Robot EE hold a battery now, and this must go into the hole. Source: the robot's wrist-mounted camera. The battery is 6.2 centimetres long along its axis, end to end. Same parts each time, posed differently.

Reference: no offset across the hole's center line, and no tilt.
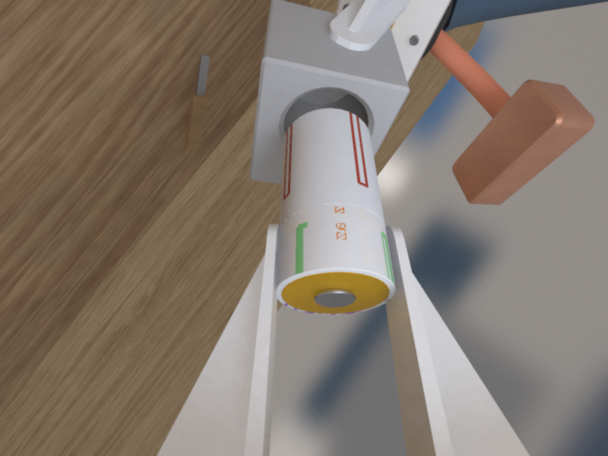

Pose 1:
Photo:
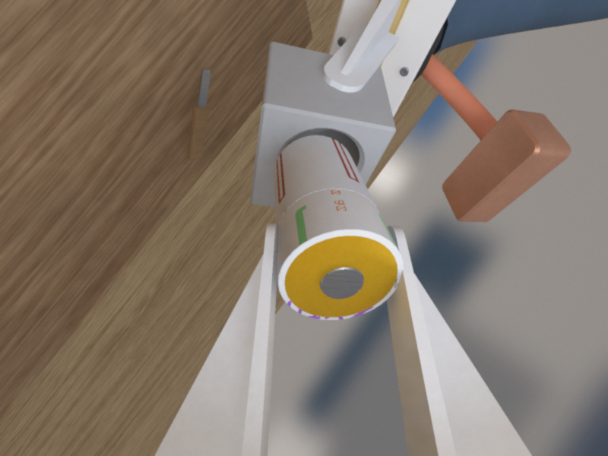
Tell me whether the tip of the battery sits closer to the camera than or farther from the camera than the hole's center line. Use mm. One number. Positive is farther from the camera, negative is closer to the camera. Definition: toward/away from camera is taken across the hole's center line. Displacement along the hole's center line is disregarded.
-2.4
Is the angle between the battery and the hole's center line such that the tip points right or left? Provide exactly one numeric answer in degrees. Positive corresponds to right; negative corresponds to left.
-6.5
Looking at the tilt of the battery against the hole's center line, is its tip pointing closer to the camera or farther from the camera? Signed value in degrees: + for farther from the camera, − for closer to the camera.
19.3
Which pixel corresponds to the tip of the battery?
(313,173)
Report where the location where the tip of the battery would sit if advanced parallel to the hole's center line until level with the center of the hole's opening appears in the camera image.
(313,159)
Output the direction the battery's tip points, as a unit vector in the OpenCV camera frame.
[-0.09, -0.59, 0.80]

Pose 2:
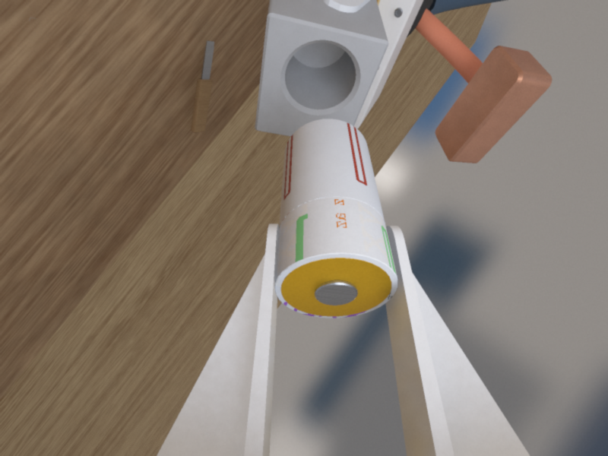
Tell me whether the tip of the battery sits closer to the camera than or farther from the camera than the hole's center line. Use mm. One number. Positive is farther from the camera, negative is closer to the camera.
2.5
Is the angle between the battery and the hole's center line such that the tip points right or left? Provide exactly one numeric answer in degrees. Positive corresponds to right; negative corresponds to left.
-0.8
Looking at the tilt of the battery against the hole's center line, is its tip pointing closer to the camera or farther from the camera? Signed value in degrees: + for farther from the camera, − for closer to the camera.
8.1
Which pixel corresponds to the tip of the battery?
(325,156)
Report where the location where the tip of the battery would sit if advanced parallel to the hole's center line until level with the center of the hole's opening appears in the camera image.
(322,86)
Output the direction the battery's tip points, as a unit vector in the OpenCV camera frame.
[0.00, -0.74, 0.67]

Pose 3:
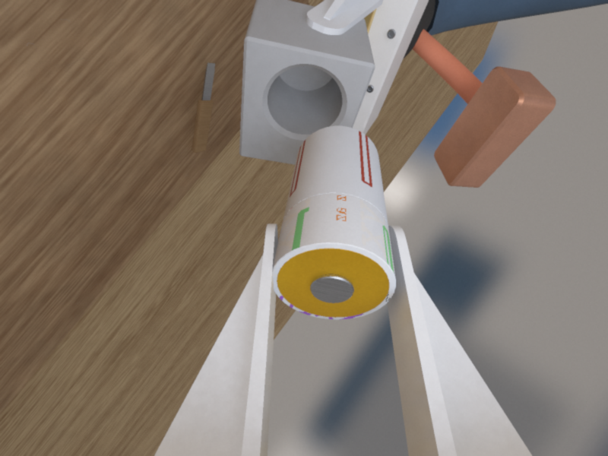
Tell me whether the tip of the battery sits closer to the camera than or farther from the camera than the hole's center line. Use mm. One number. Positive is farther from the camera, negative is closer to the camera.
6.6
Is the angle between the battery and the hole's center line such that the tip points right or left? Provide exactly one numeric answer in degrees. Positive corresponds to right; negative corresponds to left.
3.8
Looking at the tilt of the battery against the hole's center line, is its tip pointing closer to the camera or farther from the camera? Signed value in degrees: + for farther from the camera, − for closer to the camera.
10.5
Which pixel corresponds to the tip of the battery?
(337,164)
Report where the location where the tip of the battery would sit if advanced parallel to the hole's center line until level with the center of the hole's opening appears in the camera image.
(334,118)
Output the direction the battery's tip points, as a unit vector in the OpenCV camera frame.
[0.10, -0.68, 0.73]

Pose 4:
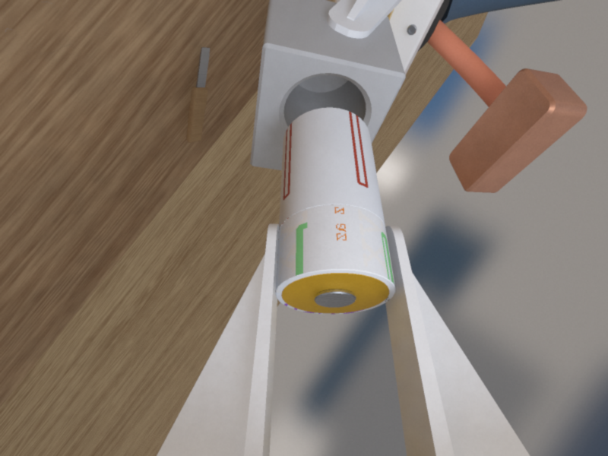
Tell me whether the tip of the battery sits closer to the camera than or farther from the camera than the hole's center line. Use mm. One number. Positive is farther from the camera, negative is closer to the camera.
0.0
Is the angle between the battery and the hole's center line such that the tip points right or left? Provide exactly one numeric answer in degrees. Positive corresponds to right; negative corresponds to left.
-0.3
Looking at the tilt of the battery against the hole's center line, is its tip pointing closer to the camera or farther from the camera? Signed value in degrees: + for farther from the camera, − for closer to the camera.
0.1
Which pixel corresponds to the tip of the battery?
(326,144)
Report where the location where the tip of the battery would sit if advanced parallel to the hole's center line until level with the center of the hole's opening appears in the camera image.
(325,116)
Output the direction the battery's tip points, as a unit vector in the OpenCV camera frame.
[0.00, -0.84, 0.55]

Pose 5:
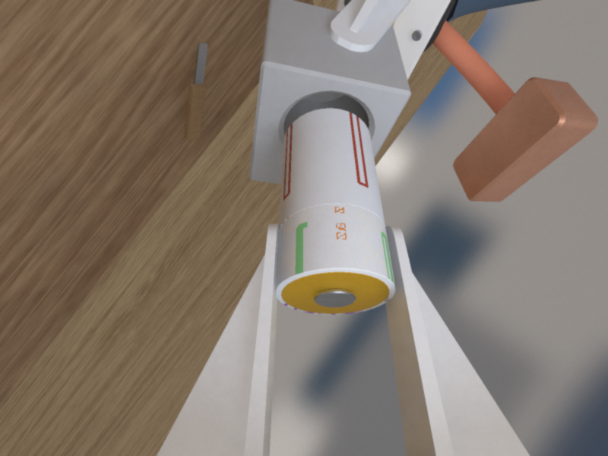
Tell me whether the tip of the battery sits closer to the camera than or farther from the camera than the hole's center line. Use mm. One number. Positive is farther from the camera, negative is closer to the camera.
-0.1
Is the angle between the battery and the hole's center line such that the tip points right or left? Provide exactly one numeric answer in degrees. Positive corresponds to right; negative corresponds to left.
-0.3
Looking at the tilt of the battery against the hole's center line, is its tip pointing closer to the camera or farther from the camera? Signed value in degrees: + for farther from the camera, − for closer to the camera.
2.5
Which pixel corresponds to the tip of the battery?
(326,144)
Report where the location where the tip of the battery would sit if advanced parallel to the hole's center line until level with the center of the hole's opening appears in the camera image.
(326,133)
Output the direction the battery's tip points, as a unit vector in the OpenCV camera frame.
[0.00, -0.83, 0.56]

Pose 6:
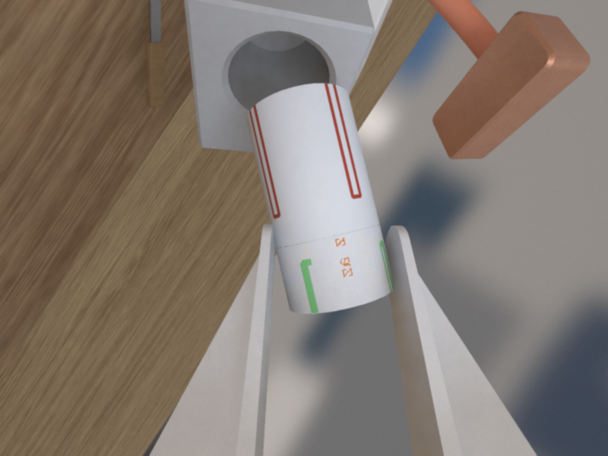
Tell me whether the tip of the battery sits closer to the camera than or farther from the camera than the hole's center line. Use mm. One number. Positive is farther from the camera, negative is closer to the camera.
-0.2
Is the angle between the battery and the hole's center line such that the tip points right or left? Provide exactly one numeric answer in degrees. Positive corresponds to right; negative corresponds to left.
-9.8
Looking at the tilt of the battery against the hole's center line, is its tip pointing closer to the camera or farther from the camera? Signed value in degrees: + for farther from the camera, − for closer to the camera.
-23.1
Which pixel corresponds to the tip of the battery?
(297,109)
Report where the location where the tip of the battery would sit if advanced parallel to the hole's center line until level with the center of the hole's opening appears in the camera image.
(295,85)
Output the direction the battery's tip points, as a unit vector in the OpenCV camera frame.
[-0.23, -0.97, 0.03]

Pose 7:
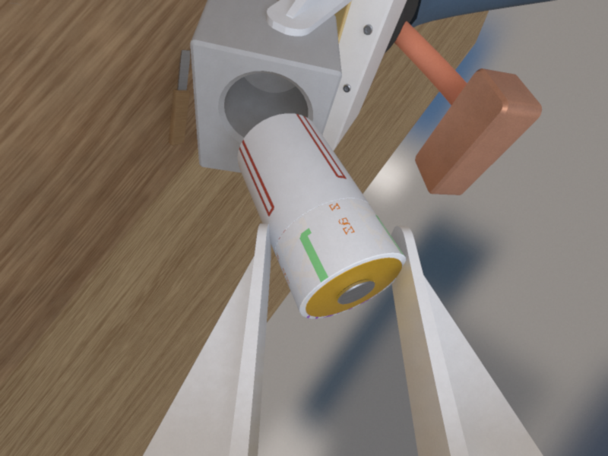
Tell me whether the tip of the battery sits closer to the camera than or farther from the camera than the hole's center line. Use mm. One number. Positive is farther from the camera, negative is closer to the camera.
2.2
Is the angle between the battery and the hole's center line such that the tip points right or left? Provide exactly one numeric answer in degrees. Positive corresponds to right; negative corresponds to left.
-22.3
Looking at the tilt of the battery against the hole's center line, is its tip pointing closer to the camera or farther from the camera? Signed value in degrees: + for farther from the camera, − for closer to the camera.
4.8
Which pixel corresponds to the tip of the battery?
(279,151)
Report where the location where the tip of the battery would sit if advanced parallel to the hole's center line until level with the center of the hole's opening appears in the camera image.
(281,122)
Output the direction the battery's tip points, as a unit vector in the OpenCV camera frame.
[-0.38, -0.76, 0.53]
